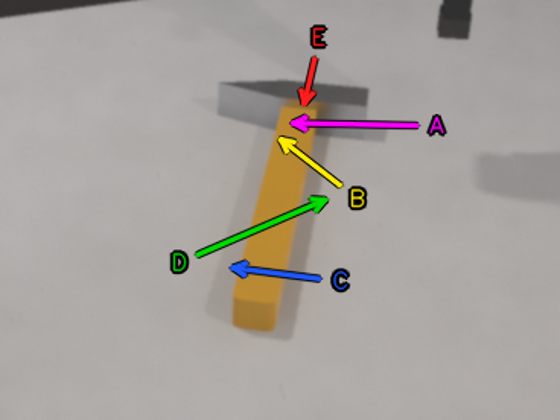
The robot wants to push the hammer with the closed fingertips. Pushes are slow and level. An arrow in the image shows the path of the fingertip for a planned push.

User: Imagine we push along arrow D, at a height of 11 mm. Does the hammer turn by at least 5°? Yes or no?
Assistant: Yes
